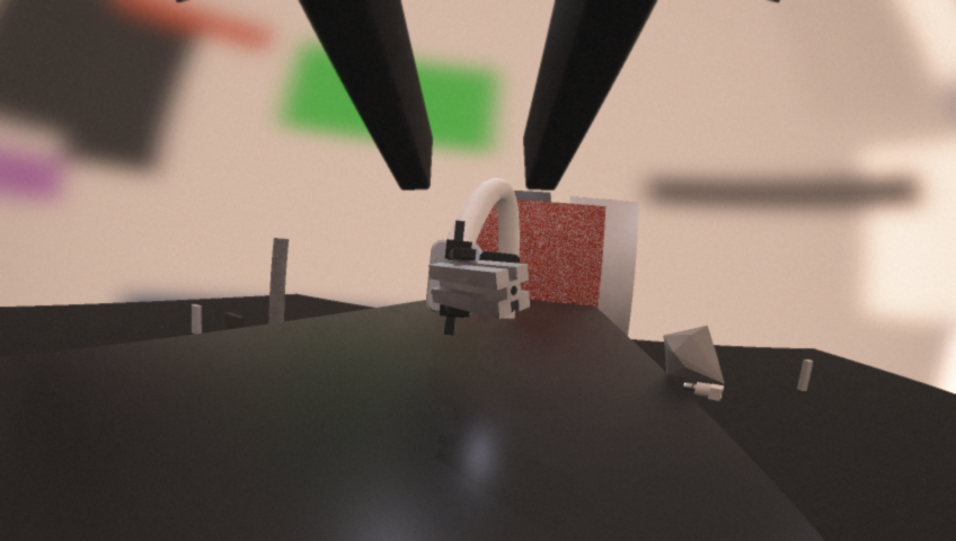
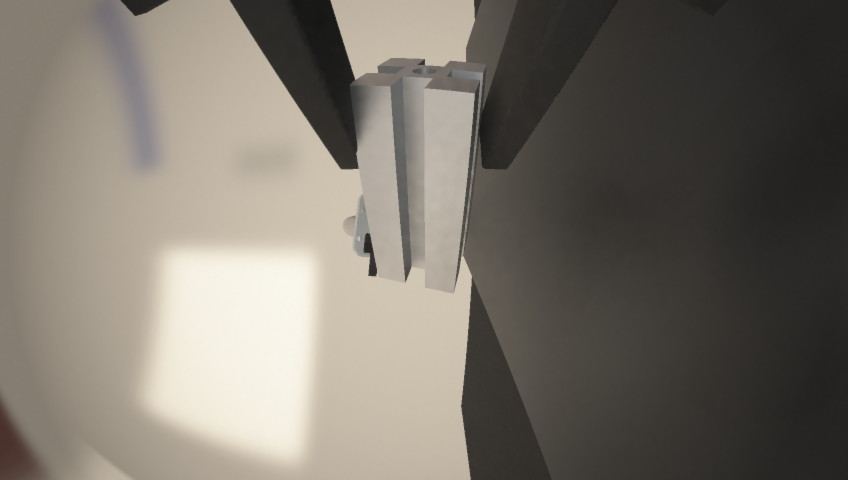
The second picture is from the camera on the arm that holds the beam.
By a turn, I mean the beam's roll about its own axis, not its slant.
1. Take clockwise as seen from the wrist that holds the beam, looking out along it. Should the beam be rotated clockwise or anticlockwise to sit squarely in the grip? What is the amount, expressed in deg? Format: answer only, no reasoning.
15.2° anticlockwise
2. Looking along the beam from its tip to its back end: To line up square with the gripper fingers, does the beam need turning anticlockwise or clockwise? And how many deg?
15.2° clockwise
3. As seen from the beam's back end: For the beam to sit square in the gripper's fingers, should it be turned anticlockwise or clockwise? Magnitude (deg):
15.2° anticlockwise
